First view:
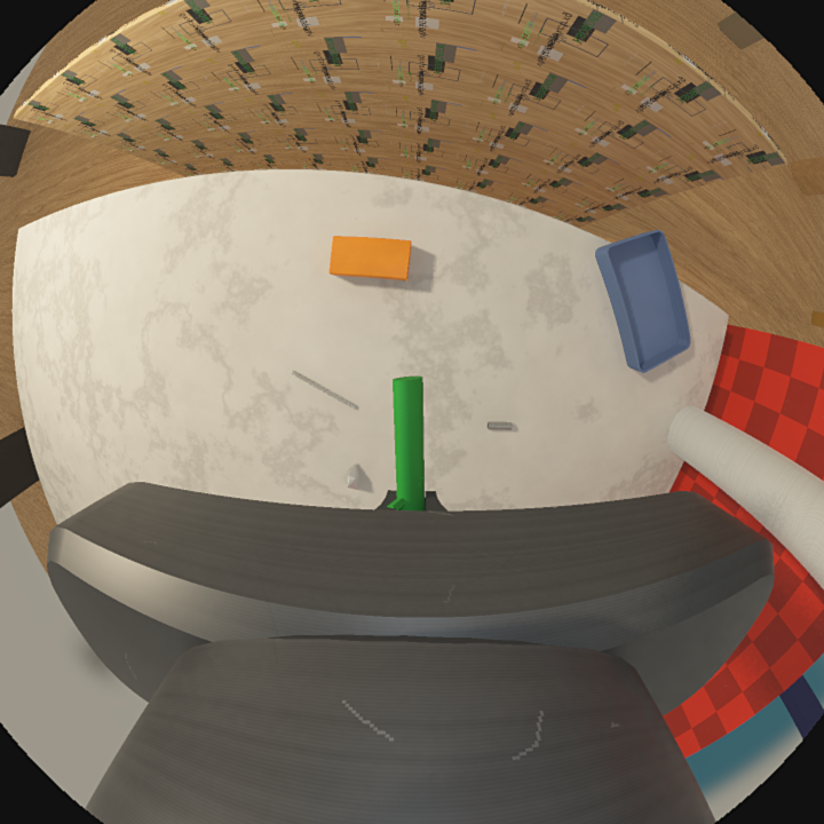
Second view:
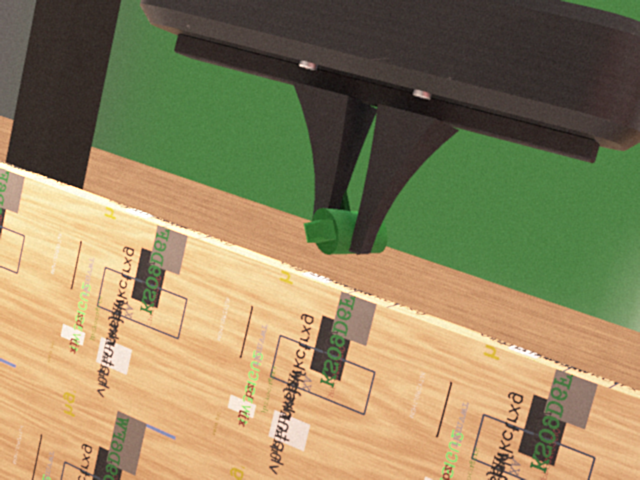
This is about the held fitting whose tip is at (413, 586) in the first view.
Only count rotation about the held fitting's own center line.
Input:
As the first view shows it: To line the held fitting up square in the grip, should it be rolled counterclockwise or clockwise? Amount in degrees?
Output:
27° counterclockwise
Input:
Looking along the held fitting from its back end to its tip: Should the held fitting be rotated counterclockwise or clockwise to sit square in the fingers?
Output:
counterclockwise
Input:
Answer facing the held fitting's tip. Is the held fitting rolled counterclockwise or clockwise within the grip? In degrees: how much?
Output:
27° counterclockwise
